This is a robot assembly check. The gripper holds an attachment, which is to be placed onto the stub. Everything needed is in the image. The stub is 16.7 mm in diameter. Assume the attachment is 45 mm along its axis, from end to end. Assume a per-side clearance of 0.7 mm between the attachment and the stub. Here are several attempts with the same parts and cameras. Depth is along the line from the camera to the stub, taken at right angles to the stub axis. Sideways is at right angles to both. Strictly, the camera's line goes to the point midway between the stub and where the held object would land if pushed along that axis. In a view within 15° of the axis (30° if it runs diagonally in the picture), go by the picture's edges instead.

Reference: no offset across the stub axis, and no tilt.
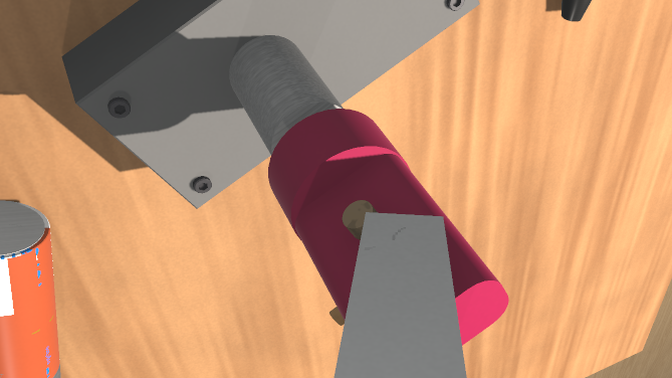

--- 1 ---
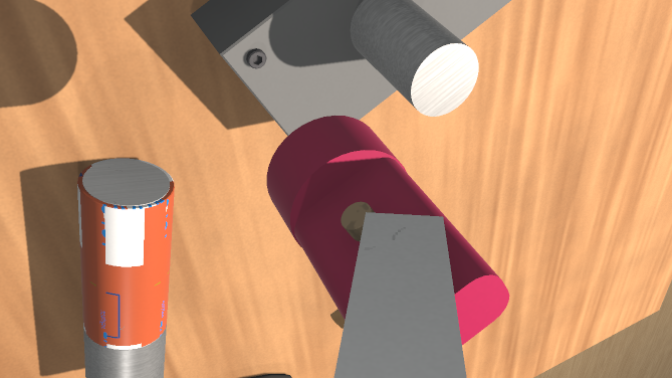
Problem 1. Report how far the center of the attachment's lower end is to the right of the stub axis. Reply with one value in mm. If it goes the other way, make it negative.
-29.1
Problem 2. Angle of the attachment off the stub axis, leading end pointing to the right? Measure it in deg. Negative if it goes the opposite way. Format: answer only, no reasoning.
1
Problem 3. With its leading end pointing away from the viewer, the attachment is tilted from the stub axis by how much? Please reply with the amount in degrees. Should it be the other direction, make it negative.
4
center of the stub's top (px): (445, 81)
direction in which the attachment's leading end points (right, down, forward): [-0.48, -0.61, 0.63]

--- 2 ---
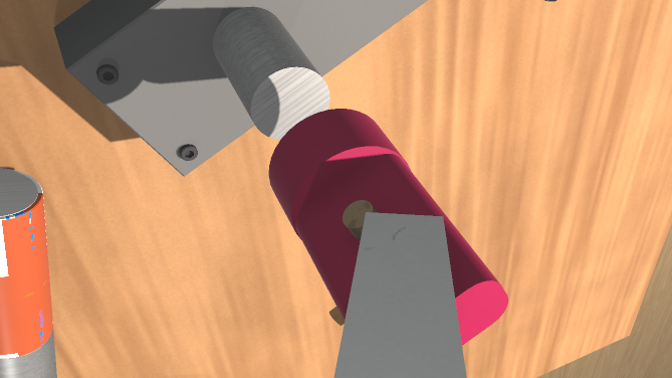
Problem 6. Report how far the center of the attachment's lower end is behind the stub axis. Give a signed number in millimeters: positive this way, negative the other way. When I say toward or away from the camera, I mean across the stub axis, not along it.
0.6
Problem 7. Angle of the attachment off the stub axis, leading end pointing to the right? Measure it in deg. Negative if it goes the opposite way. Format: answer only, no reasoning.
0
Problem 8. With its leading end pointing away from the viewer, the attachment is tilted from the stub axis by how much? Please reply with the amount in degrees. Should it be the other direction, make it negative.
0
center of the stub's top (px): (291, 104)
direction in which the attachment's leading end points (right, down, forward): [-0.46, -0.65, 0.61]

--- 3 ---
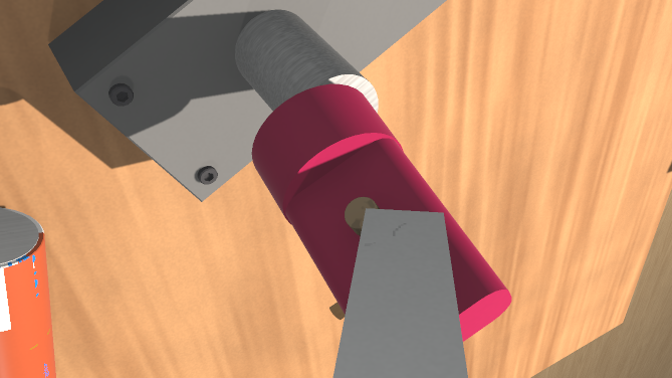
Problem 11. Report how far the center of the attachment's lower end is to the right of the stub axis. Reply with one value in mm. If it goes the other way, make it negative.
-5.7
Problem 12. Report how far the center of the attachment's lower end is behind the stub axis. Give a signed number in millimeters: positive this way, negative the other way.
-3.2
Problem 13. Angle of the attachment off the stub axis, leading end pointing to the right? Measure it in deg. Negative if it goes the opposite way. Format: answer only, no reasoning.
7
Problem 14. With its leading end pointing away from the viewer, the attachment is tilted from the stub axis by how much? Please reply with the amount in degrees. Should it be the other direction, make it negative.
-9
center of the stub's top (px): (338, 116)
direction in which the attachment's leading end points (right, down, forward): [-0.52, -0.75, 0.42]
